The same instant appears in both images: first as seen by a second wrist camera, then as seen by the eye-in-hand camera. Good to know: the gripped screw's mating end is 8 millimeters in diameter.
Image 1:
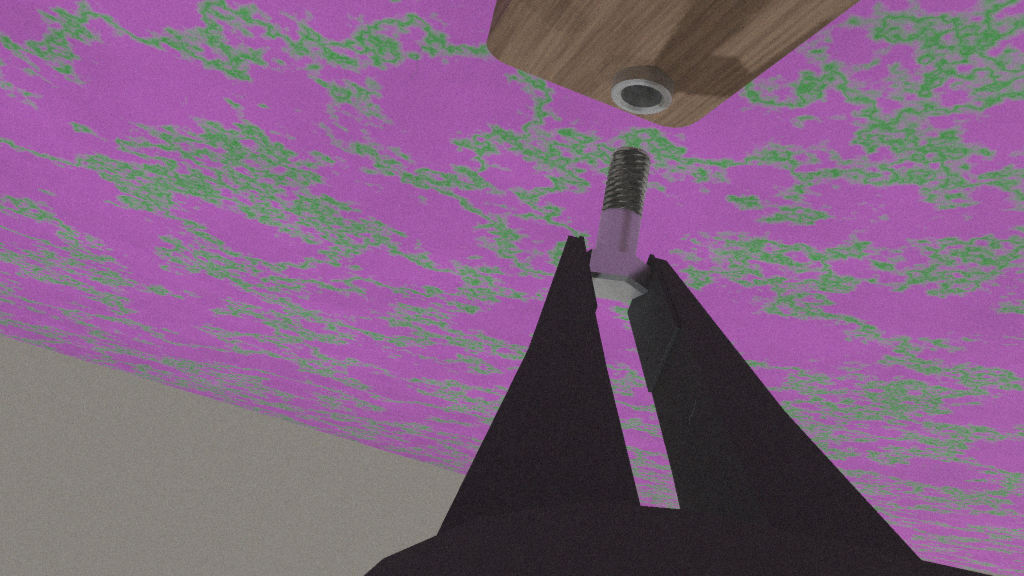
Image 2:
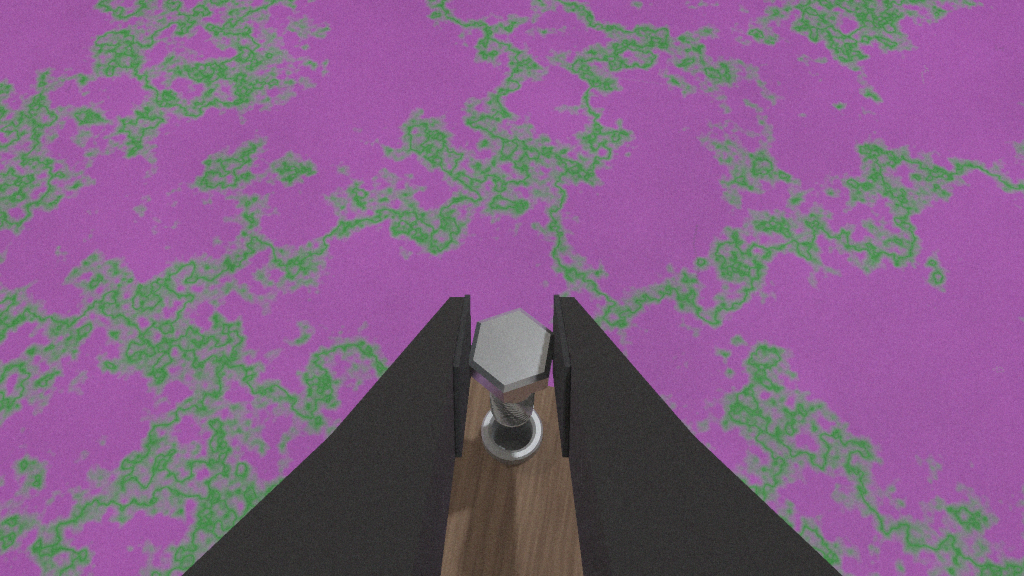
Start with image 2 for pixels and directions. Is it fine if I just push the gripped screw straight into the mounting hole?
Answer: Yes. It's lined up and straight, so guide it straight in.
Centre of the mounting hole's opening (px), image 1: (640, 98)
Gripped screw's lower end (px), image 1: (631, 155)
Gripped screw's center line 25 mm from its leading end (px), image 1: (611, 274)
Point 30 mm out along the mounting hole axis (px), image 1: (618, 234)
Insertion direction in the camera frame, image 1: [0.19, -0.93, 0.31]
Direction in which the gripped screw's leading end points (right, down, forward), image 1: [0.19, -0.93, 0.31]
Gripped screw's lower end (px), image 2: (512, 407)
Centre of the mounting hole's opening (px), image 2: (512, 429)
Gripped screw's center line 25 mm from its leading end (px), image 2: (512, 354)
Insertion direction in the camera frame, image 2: [0.00, 0.46, 0.89]
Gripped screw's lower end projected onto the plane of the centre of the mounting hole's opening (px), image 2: (512, 428)
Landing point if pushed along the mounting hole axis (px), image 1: (640, 99)

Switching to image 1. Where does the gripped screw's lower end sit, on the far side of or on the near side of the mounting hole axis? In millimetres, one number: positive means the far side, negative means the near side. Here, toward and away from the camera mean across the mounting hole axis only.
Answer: 0
